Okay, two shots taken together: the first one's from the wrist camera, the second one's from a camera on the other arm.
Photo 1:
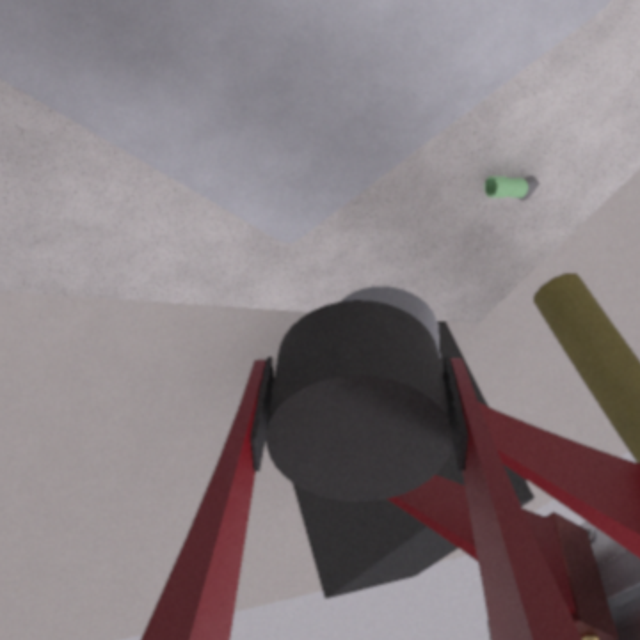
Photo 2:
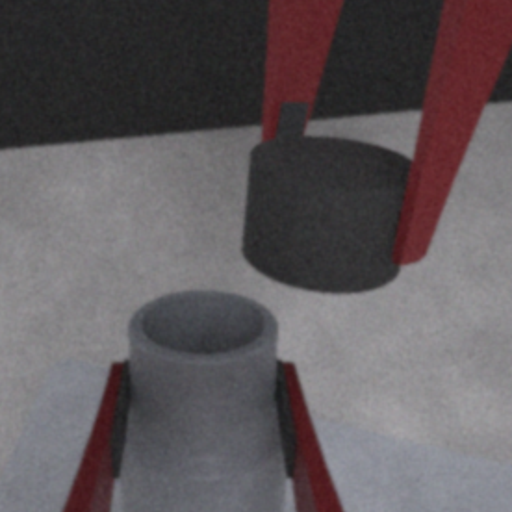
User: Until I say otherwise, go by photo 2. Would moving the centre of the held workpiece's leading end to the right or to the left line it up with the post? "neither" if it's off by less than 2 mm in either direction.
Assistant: left
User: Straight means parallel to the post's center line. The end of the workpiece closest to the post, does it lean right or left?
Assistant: It leans left.
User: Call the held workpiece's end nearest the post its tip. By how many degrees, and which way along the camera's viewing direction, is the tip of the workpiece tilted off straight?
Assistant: 3° away from the camera
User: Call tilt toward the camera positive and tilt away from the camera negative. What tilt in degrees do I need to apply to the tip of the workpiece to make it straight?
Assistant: +3°
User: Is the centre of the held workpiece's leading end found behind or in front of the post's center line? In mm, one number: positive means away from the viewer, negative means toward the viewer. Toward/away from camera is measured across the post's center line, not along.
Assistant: +26
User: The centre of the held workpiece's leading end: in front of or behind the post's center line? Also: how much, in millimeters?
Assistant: behind, 26 mm
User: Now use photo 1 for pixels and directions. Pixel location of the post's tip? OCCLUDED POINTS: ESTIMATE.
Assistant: (374, 461)
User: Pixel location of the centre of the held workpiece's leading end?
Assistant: (358, 363)
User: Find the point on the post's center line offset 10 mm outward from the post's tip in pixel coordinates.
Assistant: (372, 499)
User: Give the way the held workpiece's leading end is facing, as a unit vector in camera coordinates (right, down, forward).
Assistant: [0.00, -0.55, 0.84]
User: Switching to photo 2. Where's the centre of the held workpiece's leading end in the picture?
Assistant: (319, 255)
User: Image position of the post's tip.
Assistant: (203, 321)
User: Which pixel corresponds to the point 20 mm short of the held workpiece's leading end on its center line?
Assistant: (333, 161)
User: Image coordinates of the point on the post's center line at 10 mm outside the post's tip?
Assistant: (203, 269)
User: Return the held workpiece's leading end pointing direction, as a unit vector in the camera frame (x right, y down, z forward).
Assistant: [-0.05, 0.89, 0.46]
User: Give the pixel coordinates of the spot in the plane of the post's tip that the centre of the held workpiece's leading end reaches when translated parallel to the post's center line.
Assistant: (318, 267)
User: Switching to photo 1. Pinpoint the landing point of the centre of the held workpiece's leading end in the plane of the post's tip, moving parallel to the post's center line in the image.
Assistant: (359, 353)
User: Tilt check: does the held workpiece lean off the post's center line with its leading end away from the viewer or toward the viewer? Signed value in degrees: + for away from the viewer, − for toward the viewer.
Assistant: 0
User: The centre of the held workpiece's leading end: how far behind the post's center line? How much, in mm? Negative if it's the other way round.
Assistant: -33
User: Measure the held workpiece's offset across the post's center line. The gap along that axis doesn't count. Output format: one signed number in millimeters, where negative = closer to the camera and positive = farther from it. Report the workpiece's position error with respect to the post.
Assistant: -33
